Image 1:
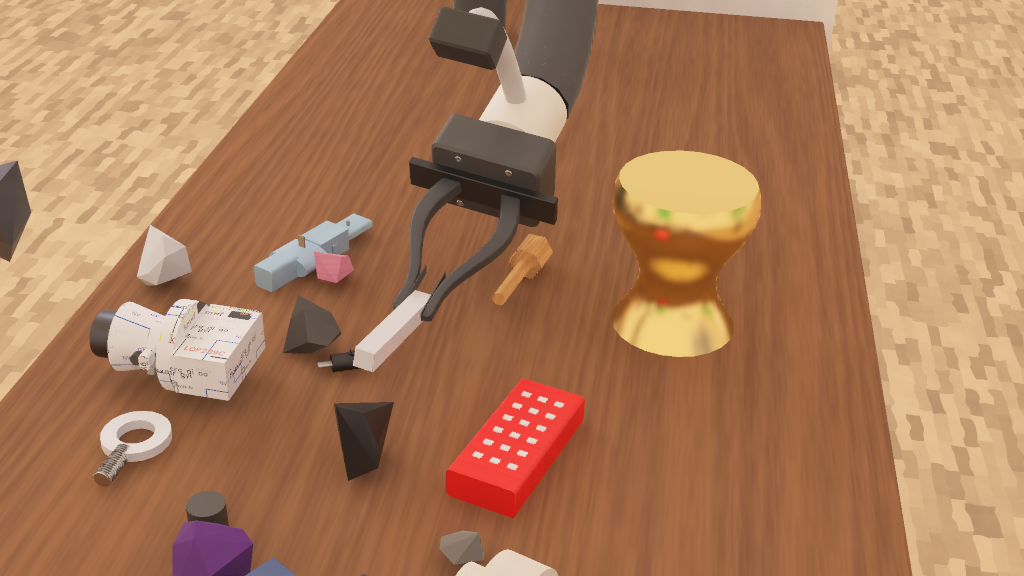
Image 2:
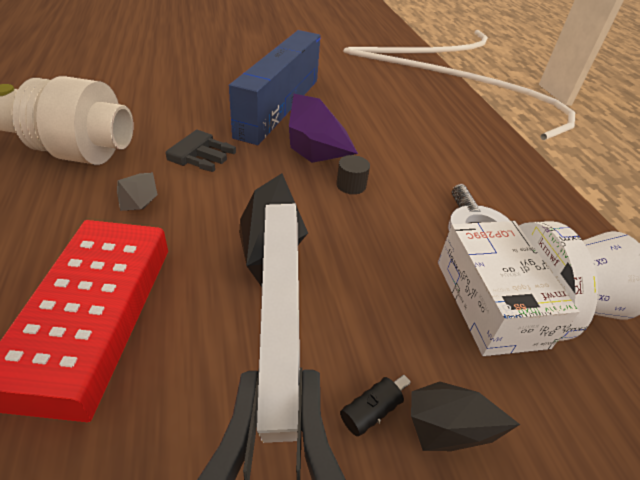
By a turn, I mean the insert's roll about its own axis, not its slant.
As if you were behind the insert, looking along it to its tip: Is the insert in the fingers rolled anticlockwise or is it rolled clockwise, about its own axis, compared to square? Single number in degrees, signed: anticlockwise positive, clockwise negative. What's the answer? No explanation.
1

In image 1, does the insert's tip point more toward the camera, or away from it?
toward
